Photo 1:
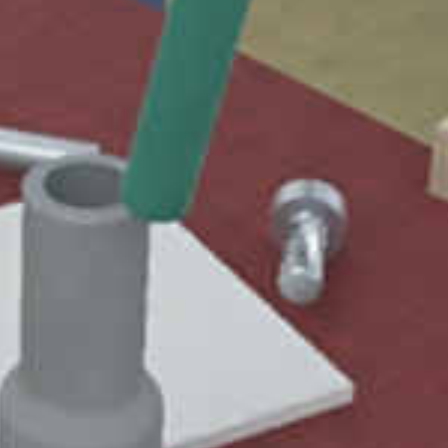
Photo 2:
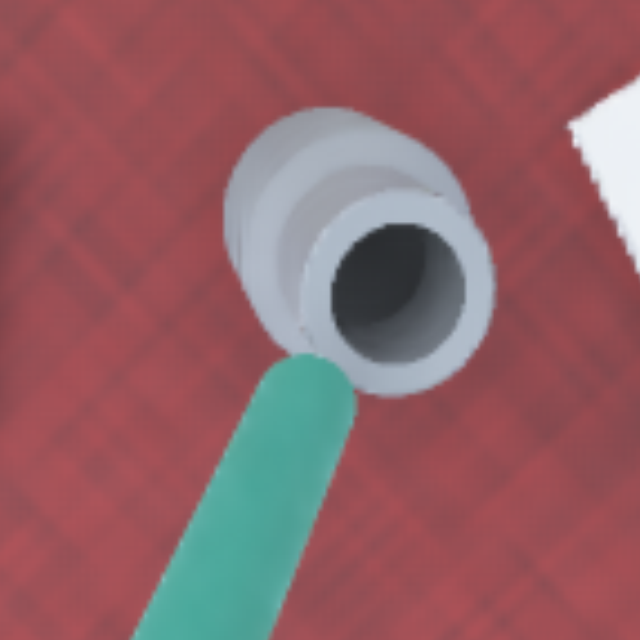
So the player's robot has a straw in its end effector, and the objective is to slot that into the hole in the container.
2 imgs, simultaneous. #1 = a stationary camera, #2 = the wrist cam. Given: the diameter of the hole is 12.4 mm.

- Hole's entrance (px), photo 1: (87, 185)
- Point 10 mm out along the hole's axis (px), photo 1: (89, 121)
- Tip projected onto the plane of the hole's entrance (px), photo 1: (153, 222)
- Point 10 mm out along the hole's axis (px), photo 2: (410, 308)
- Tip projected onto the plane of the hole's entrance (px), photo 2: (302, 399)

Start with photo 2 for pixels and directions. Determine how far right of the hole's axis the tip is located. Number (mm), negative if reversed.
-8.4

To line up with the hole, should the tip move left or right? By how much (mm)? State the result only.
Right, 8.4 mm
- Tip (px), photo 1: (154, 198)
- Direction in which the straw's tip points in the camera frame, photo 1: [-0.15, 0.79, 0.60]
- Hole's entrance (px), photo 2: (398, 295)

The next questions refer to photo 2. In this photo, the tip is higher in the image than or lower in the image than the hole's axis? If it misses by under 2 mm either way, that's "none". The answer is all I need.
Lower
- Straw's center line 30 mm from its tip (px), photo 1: (203, 26)

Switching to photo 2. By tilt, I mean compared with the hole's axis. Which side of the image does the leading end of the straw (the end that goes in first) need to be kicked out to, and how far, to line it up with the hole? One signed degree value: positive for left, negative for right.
12°

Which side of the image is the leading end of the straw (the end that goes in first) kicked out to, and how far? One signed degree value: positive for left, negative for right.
-12°
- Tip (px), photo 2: (305, 405)
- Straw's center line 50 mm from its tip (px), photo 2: (212, 615)

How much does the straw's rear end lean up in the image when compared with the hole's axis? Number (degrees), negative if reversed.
-9

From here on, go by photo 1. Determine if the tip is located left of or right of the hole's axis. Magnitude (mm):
Right, 9.1 mm
